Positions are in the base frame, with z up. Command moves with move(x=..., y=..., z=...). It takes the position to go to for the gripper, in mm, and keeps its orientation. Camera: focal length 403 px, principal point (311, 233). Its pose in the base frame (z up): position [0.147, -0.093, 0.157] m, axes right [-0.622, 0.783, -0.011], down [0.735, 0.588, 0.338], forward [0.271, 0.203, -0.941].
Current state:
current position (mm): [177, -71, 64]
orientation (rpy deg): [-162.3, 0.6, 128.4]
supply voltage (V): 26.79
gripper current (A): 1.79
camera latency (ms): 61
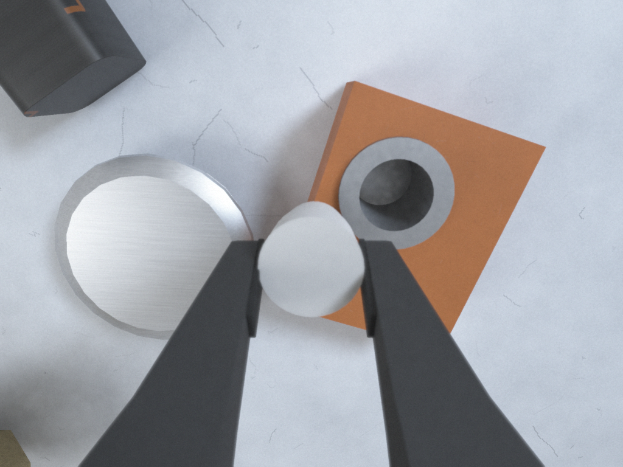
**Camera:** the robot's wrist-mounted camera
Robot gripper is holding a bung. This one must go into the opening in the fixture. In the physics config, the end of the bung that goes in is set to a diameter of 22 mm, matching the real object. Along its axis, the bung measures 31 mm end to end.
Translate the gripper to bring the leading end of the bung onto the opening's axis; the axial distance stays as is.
move(x=155, y=-56, z=64)
